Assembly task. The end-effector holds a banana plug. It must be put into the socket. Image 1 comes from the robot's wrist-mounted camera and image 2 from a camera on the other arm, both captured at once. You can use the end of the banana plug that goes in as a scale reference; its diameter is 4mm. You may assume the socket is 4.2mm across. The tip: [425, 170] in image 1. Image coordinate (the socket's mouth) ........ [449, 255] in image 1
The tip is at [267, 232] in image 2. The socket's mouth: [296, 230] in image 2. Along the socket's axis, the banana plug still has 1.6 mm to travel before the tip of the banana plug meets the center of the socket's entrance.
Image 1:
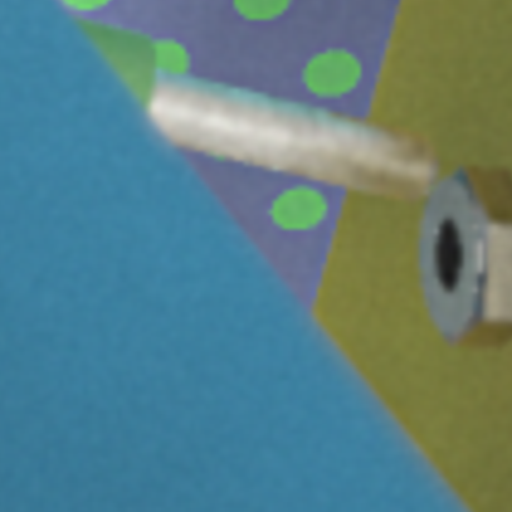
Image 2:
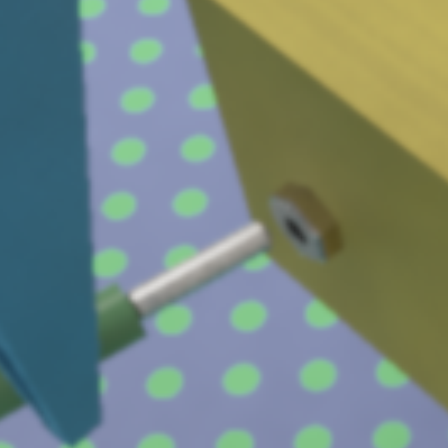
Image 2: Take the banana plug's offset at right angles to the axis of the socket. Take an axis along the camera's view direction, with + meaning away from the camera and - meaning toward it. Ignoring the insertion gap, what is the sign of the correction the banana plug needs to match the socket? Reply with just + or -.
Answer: -
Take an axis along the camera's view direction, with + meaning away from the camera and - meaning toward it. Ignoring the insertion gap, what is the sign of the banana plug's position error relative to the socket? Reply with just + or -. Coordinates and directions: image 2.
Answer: +
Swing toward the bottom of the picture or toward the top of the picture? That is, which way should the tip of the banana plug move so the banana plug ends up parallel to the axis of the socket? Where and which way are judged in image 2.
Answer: Up
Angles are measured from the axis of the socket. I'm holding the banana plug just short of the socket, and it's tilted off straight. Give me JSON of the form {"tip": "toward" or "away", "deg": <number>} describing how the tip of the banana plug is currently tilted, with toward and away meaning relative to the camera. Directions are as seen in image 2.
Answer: {"tip": "toward", "deg": 7}
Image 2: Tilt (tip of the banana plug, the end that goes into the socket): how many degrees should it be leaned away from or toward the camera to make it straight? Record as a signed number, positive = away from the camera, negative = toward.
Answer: 7°
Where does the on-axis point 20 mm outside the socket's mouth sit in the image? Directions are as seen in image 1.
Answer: [105, 229]
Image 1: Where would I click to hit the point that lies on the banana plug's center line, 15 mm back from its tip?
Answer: [180, 110]
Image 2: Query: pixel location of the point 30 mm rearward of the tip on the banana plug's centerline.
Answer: [35, 363]
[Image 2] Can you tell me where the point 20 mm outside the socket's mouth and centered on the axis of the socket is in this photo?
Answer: [159, 334]
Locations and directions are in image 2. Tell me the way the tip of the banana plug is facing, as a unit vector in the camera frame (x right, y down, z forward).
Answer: [0.80, -0.48, 0.38]
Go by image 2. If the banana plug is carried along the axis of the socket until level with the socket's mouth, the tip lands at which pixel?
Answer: [277, 224]
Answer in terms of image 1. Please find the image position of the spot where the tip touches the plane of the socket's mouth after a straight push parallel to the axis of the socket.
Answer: [453, 172]
